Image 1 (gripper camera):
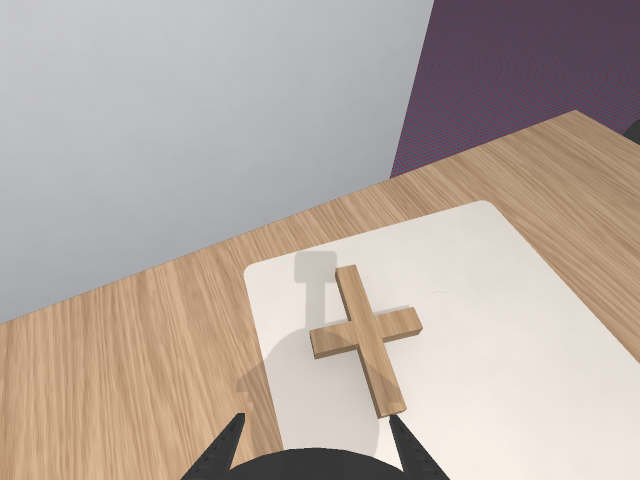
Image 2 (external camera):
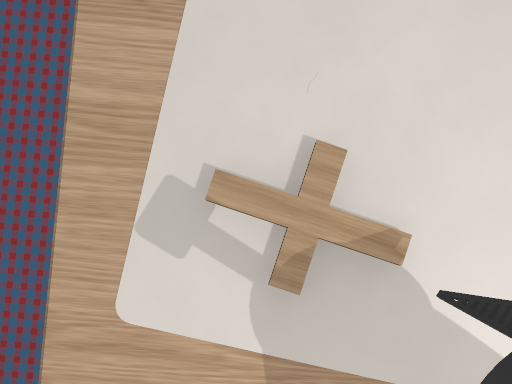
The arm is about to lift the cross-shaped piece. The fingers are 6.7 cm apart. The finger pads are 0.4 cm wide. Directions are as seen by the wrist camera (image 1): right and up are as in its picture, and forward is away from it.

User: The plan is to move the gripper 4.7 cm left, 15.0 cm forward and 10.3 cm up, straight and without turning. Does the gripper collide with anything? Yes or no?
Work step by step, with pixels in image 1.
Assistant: Path of the gripper's tip: [317, 417] to [269, 218]
Height above the table: 9.0 cm to 3.0 cm
Nothing is in the way.
Answer: No

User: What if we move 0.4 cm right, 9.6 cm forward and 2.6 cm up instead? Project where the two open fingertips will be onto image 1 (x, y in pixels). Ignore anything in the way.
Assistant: [280, 312] and [366, 313]

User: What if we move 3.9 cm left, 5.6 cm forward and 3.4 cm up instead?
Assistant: [206, 314] and [310, 315]
